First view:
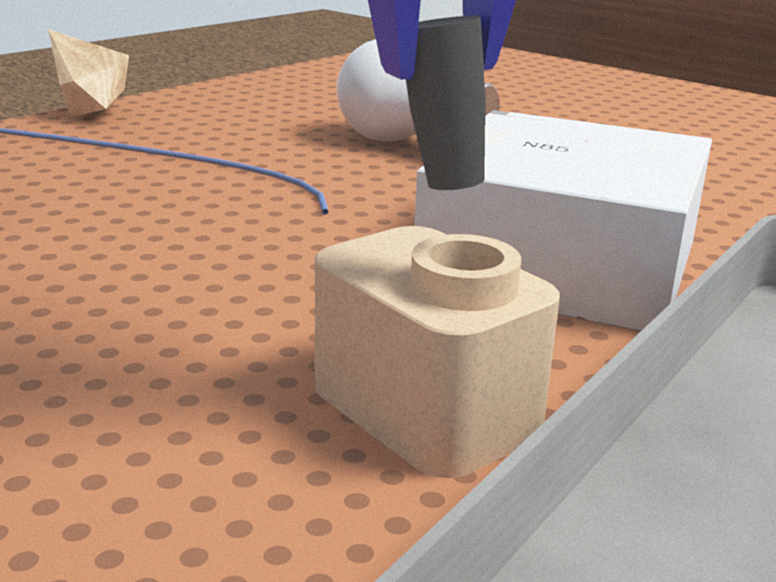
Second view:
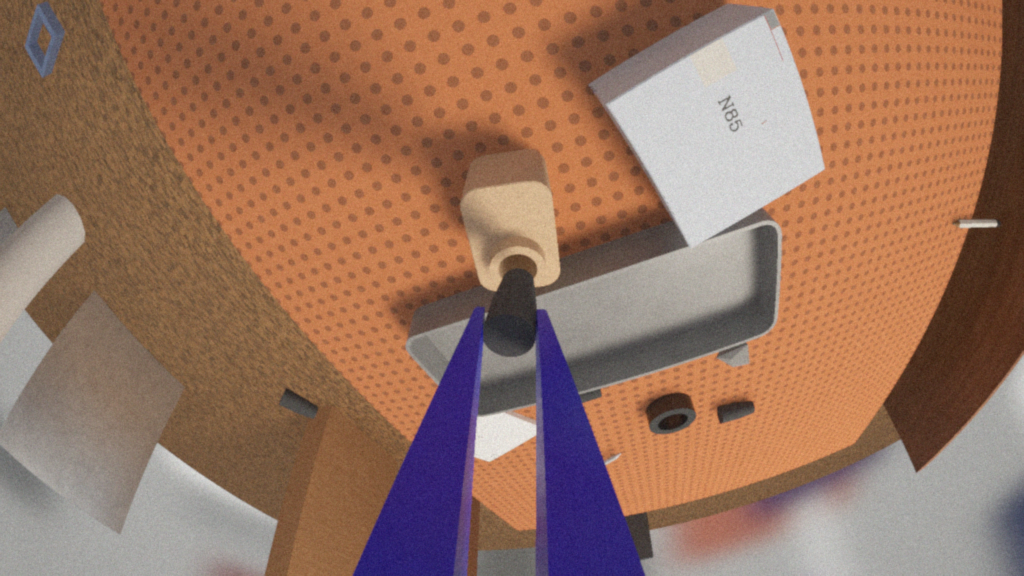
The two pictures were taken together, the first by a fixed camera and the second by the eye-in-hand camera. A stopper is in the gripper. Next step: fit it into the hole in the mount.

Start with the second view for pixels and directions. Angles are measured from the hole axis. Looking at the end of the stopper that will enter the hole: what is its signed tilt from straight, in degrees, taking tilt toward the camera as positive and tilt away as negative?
-9.0°
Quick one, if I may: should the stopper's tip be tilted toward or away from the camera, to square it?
Toward
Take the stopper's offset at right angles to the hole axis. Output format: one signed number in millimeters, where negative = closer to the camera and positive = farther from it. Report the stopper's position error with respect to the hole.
-5.8
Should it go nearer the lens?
No
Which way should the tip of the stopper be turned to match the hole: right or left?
Left
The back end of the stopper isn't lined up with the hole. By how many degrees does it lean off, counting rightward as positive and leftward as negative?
-5.6°
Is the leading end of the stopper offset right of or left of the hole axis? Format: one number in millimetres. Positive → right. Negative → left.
0.1
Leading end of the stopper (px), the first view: (456,182)
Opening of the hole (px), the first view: (466,255)
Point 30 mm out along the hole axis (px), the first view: (475,125)
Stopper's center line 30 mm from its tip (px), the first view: (441,46)
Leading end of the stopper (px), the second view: (518,282)
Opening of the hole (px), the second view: (517,270)
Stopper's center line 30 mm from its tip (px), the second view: (510,327)
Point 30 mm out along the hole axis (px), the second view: (518,318)
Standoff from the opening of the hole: 15.5 mm
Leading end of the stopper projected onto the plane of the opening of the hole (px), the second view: (518,259)
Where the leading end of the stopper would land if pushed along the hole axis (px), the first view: (452,246)
